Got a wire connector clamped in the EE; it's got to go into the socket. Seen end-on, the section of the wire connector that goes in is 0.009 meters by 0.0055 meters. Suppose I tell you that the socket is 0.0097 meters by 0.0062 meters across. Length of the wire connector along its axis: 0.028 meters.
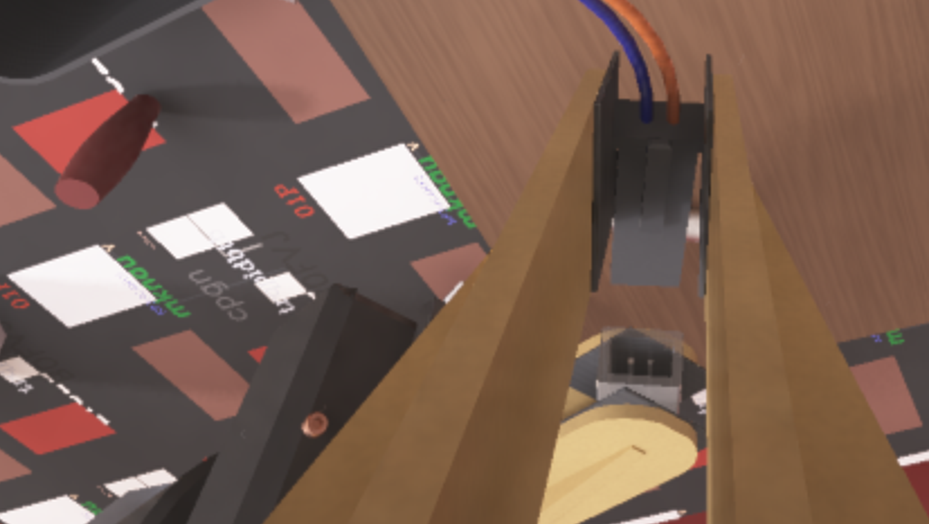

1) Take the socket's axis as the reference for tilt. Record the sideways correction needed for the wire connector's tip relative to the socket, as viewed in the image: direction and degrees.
Right, 2°

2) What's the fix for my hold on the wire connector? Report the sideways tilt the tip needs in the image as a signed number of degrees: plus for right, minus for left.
2°

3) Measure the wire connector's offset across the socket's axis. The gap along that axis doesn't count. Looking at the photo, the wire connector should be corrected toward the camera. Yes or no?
No

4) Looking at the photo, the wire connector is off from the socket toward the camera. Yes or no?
Yes
